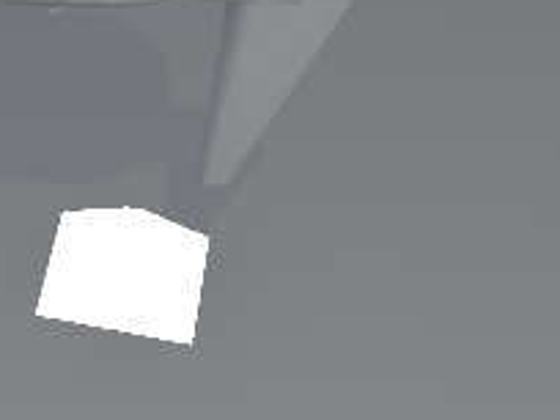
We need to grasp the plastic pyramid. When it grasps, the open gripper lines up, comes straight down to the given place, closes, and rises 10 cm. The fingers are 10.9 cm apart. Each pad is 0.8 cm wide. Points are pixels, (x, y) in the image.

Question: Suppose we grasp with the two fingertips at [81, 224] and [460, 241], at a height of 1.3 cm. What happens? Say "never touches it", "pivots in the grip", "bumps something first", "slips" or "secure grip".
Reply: slips
